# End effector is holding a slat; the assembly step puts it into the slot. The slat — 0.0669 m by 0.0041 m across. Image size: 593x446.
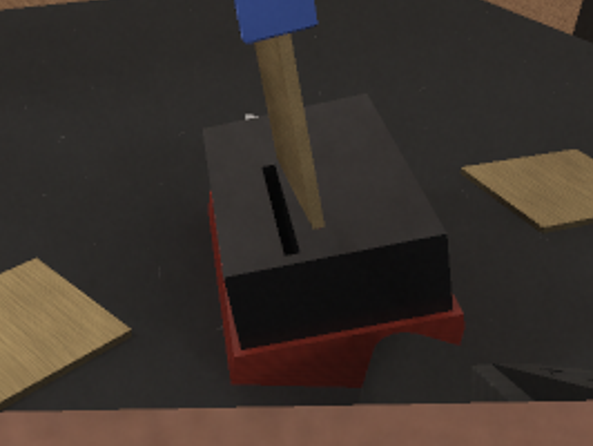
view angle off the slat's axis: 64°
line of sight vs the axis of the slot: 57°
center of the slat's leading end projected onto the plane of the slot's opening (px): (305, 228)
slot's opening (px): (279, 206)

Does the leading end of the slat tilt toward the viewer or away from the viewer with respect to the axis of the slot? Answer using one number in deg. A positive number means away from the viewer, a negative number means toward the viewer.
-6

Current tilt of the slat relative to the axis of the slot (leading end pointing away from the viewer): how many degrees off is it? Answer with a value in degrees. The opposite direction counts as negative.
-6
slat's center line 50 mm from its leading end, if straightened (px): (277, 68)
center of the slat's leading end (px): (298, 189)

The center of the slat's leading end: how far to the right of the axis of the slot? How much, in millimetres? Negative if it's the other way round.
8.5

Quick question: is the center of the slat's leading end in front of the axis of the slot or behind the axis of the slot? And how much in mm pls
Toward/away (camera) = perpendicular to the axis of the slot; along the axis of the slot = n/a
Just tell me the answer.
in front, 18.7 mm

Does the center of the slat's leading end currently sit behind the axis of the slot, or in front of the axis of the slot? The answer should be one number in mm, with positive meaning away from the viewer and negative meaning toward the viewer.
-18.7

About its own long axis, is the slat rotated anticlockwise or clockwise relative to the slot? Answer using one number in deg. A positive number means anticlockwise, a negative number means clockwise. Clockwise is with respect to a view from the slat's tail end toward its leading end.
4

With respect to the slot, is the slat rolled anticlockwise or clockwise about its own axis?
anticlockwise
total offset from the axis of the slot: 20.6 mm
